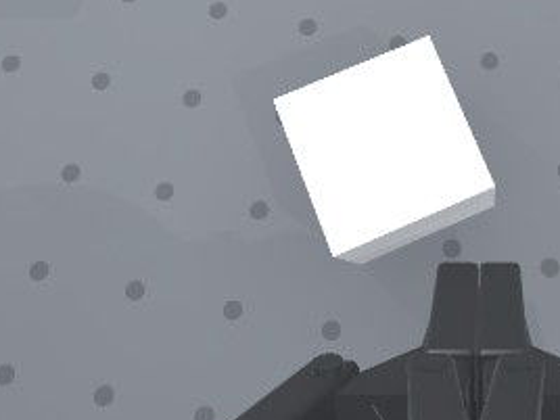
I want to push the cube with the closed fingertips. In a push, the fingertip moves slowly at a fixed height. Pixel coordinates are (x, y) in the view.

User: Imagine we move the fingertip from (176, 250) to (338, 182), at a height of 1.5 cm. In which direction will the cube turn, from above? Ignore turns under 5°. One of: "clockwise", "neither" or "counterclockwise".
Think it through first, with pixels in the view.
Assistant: In the view, it goes mostly right.
The center of mass is at (392, 157).
The push's line passes through the center of mass.
Pushing right, through the center of mass, slides it with almost no turn.
Answer: neither
